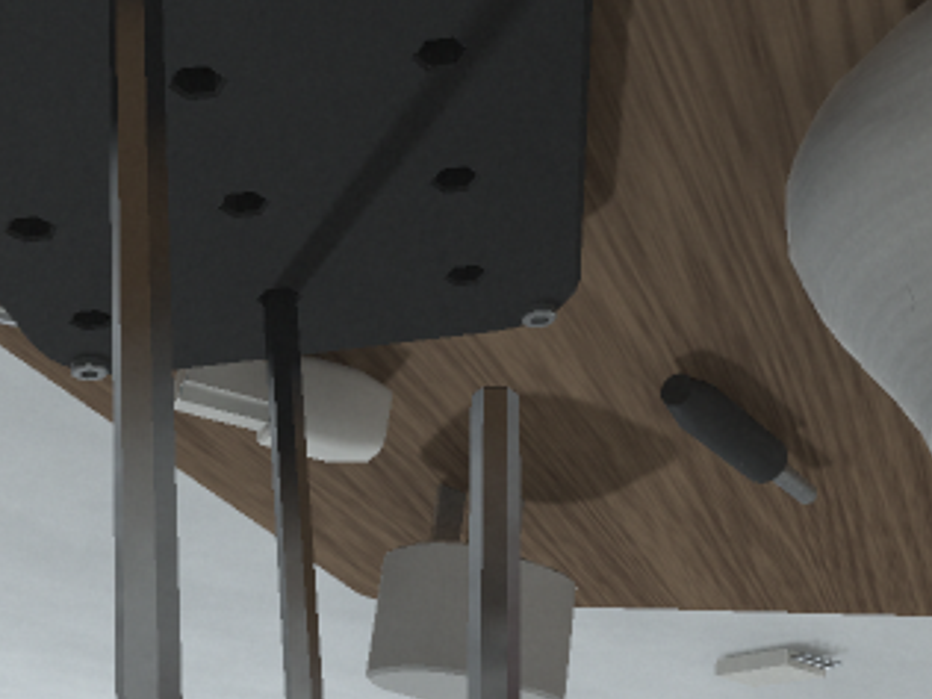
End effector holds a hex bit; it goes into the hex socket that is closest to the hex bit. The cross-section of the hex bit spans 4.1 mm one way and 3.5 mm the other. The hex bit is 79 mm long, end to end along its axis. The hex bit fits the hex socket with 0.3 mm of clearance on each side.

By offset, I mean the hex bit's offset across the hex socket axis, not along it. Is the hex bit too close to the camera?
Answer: No.
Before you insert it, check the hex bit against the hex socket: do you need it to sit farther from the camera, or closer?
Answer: Closer
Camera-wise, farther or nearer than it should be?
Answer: Farther
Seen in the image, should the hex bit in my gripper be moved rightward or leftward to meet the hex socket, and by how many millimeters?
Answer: Leftward, 1.1 mm
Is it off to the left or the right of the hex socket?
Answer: right
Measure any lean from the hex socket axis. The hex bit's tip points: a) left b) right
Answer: b
